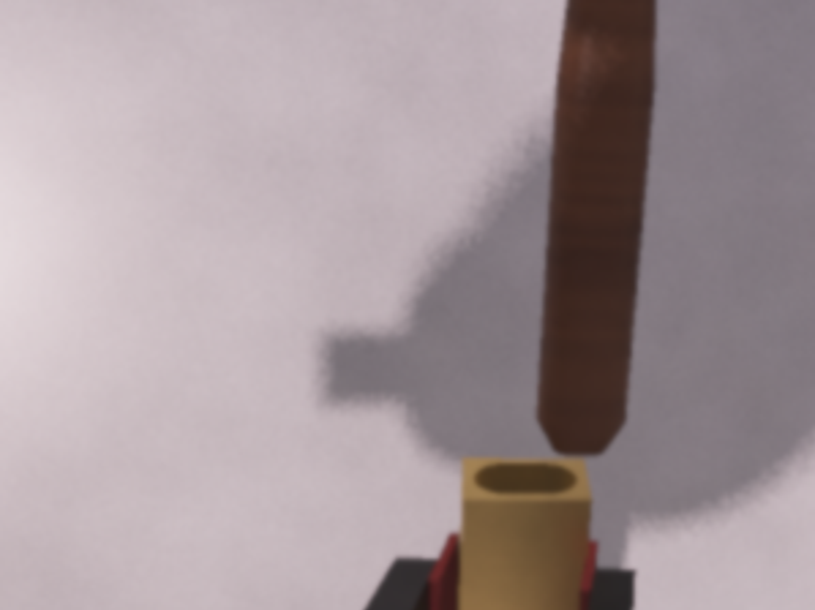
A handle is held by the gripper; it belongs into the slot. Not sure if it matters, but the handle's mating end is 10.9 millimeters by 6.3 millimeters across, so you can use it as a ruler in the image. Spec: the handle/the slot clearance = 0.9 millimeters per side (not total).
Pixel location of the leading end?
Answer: (579, 449)
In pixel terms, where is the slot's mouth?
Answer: (525, 478)
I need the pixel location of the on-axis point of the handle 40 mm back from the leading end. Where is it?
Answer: (603, 120)
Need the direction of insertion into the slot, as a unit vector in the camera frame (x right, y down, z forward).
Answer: [-0.10, 0.92, 0.37]
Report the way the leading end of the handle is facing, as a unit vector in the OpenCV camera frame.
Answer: [-0.10, 0.93, 0.35]
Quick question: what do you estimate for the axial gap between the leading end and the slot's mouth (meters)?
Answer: 0.004 m
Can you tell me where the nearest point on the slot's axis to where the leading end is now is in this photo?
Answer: (527, 445)
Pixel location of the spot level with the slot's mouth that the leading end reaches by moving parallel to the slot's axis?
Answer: (576, 481)
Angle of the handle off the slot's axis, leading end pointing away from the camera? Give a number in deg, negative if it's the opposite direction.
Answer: -1.0
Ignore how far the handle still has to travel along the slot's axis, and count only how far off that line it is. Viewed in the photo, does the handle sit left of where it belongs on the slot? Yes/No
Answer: No
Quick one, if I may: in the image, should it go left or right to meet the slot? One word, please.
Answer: left
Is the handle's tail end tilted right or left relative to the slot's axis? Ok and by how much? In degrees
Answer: Right, 0.3 degrees
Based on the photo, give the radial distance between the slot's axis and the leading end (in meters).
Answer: 0.006 m
